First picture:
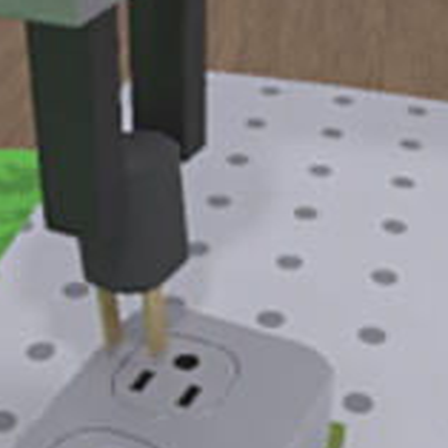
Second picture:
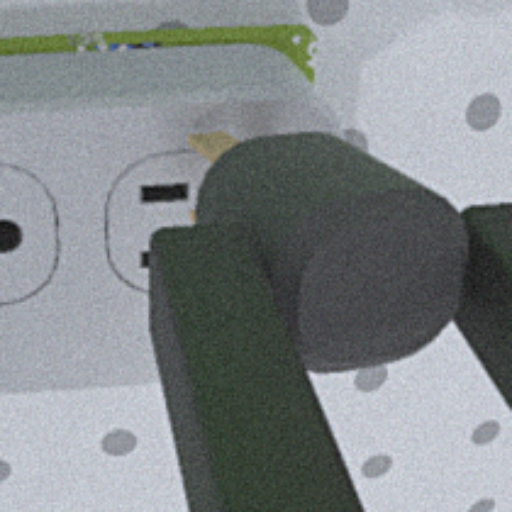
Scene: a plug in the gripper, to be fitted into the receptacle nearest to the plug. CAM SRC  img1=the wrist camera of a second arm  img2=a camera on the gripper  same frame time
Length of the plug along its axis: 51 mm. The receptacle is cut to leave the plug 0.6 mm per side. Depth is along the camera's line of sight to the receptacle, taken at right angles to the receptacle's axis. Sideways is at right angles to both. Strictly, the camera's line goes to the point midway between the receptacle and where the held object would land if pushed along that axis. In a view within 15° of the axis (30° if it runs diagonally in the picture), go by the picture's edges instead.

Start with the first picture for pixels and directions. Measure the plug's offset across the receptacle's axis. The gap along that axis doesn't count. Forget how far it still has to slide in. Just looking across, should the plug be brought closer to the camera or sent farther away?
closer
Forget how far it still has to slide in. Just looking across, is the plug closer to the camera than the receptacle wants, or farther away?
farther away
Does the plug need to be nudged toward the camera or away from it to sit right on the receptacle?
Toward it
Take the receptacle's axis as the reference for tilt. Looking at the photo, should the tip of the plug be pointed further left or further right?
It should be pointed further left.
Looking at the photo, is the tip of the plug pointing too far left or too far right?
It's pointing too far right.
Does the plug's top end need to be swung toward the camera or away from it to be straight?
The top end needs to be swung toward the camera.
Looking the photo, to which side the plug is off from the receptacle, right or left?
Left
